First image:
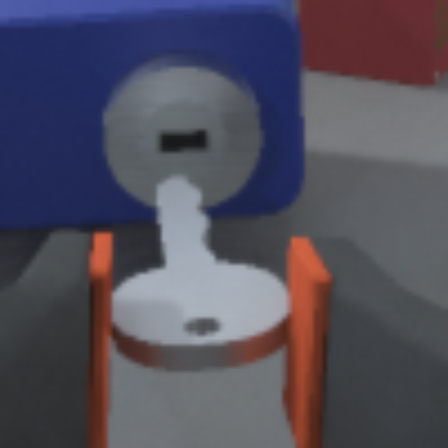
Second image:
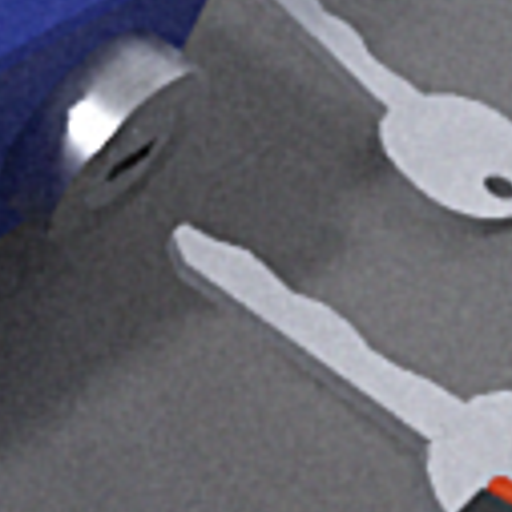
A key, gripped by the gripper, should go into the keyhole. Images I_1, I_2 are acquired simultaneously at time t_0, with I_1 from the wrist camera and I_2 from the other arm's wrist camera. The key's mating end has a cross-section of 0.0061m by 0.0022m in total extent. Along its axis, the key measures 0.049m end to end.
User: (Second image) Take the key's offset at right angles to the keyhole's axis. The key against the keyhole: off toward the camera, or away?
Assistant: away
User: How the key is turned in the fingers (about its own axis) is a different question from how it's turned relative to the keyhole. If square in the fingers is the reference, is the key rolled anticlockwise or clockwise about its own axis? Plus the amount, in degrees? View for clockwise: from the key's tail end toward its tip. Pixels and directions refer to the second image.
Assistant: 6 degrees anticlockwise
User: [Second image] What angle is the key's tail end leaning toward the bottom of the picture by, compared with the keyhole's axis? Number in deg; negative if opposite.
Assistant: -4
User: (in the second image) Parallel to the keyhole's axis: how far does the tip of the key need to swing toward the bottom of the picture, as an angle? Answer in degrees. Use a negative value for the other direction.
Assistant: -4
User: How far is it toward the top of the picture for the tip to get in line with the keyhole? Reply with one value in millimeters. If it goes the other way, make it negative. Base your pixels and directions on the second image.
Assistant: 2.6
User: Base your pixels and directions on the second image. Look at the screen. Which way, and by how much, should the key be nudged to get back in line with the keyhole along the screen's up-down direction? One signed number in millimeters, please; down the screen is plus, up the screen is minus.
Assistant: -2.6 mm
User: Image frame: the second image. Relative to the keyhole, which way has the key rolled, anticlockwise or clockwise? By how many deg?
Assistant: 1 degree anticlockwise
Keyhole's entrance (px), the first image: x=183, y=141
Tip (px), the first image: x=178, y=184
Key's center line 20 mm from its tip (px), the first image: x=188, y=245
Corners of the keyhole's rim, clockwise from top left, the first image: x=157, y=132, x=207, y=130, x=207, y=149, x=159, y=152
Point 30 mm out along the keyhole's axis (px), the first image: x=188, y=240
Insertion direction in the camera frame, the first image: [0.03, -0.47, 0.88]
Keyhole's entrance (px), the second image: x=129, y=161
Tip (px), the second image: x=175, y=235
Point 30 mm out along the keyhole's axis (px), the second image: x=380, y=367
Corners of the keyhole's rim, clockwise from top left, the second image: x=112, y=165, x=156, y=137, x=146, y=157, x=102, y=185
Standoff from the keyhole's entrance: 8.0 mm
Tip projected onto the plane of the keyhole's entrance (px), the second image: x=114, y=184
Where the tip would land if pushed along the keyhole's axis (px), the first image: x=177, y=160
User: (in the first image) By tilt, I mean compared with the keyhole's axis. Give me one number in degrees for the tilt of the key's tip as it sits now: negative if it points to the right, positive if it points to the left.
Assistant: +3°
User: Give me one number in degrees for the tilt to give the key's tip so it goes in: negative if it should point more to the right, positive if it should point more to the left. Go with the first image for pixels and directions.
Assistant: -3°
